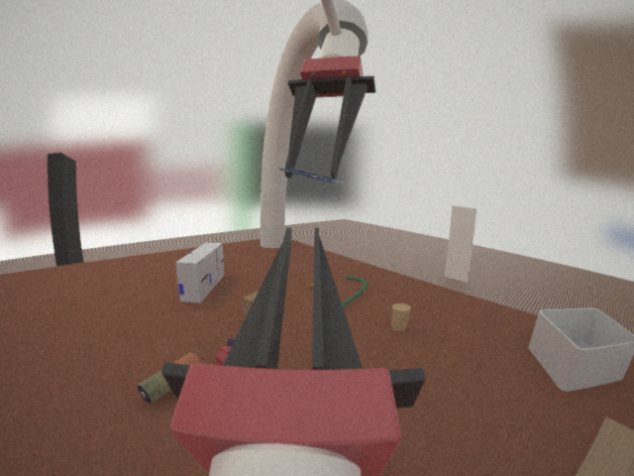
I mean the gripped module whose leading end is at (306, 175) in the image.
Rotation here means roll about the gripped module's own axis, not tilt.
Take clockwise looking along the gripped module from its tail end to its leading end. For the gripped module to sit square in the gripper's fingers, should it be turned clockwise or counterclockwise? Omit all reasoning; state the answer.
Clockwise
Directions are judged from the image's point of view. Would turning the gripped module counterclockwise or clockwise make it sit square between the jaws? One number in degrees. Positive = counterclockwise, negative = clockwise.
11.8
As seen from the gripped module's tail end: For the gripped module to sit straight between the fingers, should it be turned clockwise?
Yes
